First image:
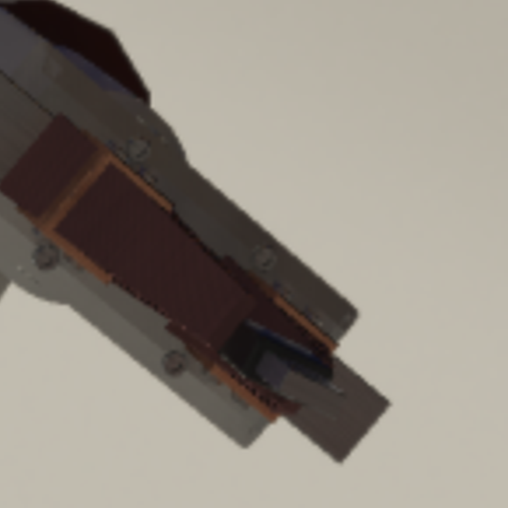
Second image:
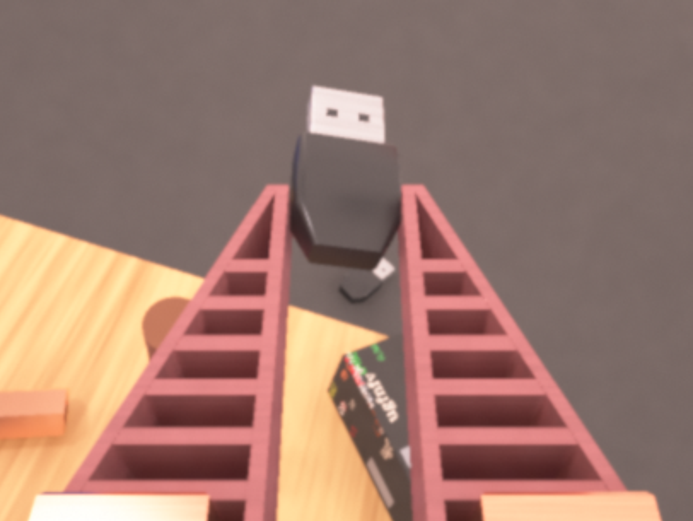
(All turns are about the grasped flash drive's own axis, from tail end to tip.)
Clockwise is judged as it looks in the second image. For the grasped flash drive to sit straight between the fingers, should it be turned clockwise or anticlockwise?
Anticlockwise
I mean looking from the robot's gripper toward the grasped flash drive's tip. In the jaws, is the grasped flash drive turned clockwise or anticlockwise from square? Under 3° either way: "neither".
Clockwise
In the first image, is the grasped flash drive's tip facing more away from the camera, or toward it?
Toward
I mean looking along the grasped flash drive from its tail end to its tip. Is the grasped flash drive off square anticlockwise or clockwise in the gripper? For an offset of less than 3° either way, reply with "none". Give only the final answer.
Clockwise
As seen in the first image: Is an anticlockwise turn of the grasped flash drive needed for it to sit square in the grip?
No
